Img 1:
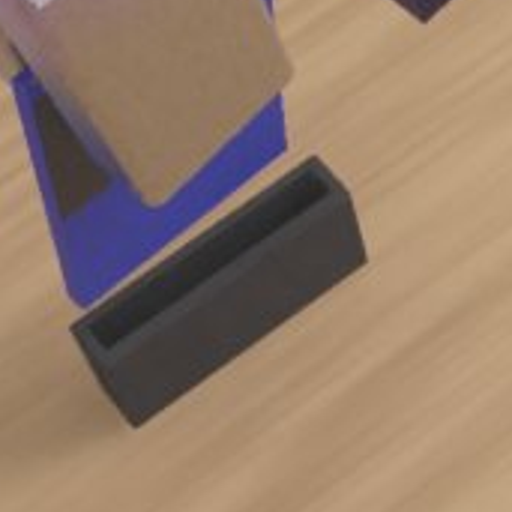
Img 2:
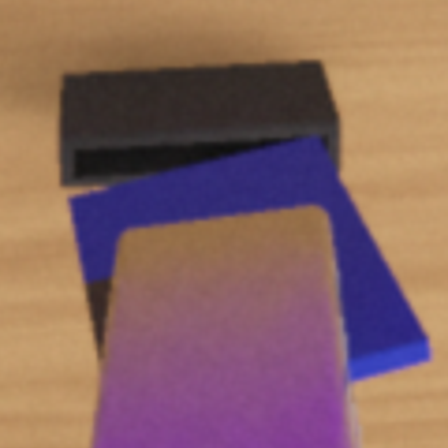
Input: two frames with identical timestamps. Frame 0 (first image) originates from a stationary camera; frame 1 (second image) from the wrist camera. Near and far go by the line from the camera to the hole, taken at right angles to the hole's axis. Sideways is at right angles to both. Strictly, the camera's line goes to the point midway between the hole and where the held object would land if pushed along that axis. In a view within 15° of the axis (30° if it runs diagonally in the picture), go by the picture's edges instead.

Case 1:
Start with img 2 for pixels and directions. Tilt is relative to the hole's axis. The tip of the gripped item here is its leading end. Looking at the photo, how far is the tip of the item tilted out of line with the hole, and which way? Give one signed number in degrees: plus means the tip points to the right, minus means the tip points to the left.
-7°

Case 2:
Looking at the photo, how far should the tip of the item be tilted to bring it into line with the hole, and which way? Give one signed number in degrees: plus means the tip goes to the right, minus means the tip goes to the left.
7°

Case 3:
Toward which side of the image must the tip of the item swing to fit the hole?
Right

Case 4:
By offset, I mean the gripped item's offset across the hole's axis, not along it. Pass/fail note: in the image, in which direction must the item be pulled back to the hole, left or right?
Right

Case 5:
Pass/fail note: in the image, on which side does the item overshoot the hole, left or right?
Left

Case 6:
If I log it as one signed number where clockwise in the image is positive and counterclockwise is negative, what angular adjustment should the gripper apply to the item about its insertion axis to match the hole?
8°

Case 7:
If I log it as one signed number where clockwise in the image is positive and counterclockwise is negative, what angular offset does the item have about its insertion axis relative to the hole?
-8°

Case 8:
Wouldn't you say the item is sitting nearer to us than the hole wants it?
Yes
